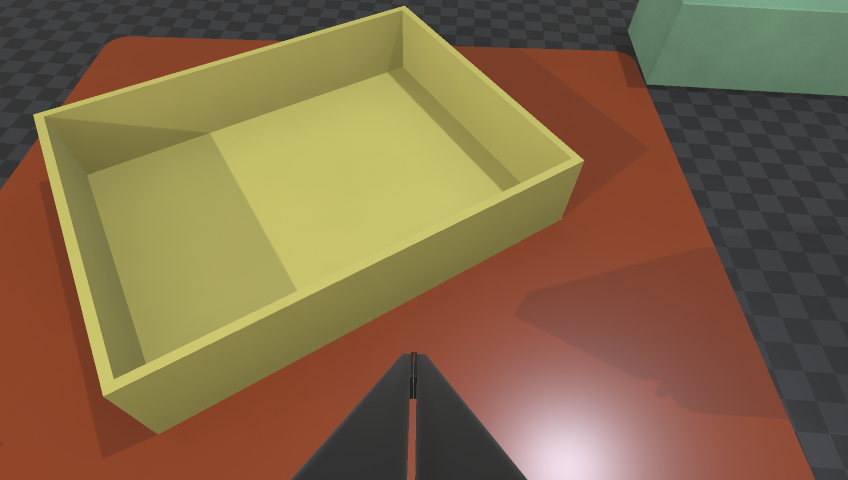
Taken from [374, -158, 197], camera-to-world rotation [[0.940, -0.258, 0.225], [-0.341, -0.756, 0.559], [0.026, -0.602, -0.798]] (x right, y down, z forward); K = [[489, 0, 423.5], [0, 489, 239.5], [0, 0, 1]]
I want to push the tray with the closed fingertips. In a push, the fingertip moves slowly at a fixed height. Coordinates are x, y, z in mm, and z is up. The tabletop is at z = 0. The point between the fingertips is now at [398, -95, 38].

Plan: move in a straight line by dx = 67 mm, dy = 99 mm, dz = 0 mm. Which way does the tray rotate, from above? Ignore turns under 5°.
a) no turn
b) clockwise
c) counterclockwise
c
